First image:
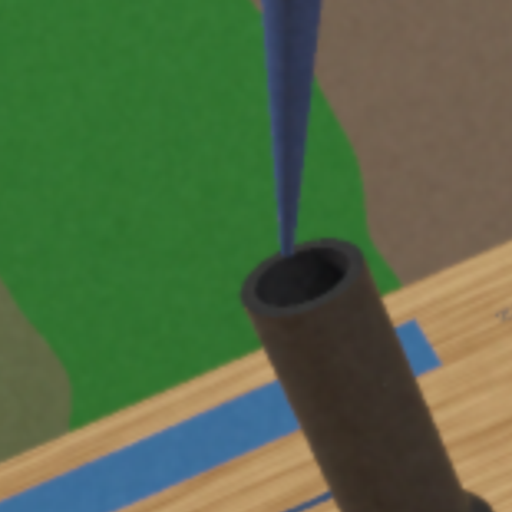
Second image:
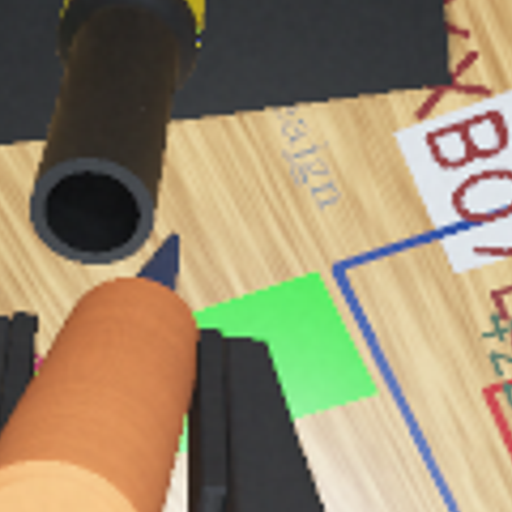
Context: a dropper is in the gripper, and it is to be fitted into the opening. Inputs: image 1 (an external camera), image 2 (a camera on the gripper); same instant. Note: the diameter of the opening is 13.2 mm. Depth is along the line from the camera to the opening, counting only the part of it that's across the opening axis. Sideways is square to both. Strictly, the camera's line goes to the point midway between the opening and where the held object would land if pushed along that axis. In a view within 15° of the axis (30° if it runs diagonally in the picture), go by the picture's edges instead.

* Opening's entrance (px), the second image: (91,213)
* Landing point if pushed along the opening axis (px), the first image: (319,324)
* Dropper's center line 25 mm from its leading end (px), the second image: (153,289)
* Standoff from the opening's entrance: 12.3 mm
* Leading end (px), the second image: (173,239)
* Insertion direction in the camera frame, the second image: [0.09, -0.59, 0.81]
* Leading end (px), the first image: (287,252)
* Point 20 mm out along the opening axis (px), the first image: (250,159)
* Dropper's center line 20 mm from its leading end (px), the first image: (289,125)
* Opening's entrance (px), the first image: (302,276)
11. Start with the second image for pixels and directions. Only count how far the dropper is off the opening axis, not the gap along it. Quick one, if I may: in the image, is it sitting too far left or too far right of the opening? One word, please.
right
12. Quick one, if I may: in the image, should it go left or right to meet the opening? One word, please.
left
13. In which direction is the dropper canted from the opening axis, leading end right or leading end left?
Right
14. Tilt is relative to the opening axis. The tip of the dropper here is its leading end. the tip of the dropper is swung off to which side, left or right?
right
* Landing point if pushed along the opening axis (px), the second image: (180,188)
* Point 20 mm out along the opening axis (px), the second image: (73,298)
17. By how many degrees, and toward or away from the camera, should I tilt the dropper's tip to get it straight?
20 degrees, toward the camera.
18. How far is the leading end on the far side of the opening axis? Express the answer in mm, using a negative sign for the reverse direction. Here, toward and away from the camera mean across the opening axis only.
-6.3
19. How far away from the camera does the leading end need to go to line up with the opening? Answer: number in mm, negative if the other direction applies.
6.3
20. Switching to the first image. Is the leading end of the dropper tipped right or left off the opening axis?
Left
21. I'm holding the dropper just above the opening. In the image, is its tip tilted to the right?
No
